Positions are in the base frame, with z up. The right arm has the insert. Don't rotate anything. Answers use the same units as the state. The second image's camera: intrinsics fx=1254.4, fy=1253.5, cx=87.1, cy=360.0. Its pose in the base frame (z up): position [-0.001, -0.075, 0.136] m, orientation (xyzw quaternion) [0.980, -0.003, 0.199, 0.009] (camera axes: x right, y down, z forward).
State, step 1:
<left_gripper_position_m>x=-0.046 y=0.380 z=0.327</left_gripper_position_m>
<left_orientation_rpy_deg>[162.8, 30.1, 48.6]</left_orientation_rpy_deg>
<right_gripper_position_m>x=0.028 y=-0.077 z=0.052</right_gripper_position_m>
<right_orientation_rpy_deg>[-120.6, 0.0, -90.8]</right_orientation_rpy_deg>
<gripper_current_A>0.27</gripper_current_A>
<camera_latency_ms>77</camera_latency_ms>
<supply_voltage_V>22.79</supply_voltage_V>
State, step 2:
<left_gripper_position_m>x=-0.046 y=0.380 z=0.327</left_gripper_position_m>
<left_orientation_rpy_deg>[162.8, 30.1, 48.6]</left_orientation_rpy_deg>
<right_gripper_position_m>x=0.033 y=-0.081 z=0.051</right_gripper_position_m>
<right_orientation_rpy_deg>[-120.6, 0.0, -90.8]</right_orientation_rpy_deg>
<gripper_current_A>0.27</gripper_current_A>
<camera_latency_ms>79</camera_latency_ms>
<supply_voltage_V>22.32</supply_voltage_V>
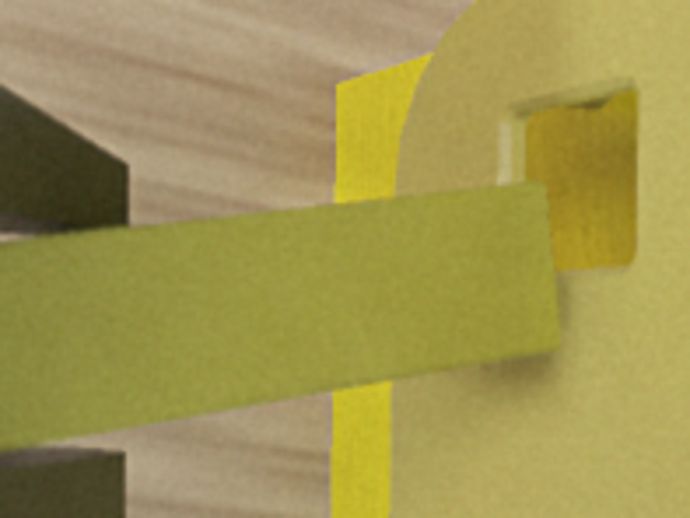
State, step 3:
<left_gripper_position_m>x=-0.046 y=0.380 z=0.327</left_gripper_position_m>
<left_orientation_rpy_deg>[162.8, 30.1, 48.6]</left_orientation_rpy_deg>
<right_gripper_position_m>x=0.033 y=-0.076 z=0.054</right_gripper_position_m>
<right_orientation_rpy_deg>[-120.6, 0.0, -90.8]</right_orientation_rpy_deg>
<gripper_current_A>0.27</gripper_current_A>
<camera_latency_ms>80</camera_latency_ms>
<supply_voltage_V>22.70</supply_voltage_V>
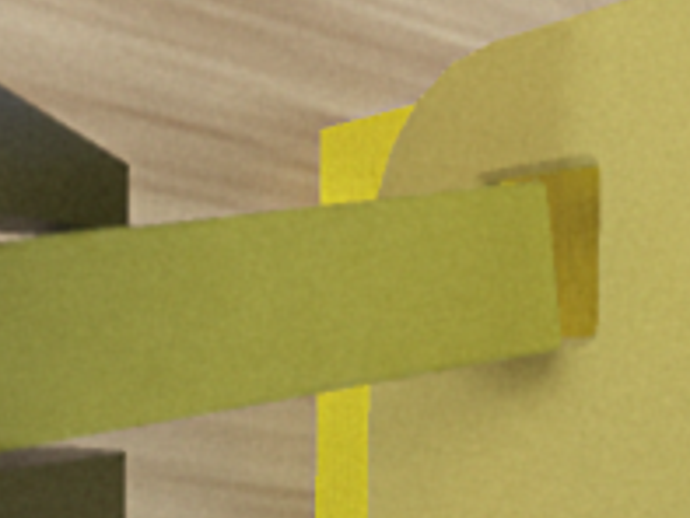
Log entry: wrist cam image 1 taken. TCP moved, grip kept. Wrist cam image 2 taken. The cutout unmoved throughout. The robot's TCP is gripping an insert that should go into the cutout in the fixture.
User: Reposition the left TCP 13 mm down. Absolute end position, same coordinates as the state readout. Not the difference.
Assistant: x=-0.046 y=0.380 z=0.314
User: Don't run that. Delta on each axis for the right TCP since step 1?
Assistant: x=0.005 y=0.001 z=0.002
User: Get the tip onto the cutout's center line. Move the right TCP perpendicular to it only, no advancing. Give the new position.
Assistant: x=0.033 y=-0.075 z=0.054
